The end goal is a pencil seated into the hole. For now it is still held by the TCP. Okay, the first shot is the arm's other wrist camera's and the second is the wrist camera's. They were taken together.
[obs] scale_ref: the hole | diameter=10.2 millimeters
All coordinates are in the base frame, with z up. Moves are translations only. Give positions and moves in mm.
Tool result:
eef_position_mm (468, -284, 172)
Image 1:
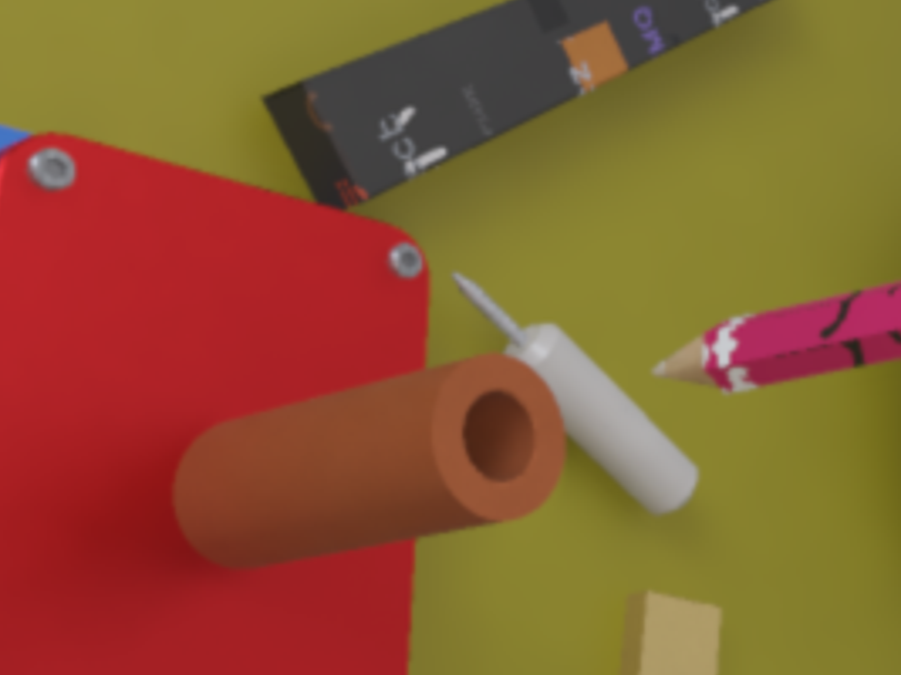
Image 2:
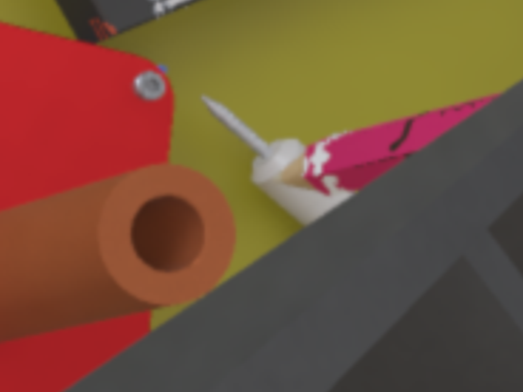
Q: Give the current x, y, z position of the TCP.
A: (468, -284, 172)
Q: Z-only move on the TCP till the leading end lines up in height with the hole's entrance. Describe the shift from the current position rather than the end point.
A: (0, 0, -26)
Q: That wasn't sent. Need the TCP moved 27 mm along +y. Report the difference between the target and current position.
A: (0, 27, 0)
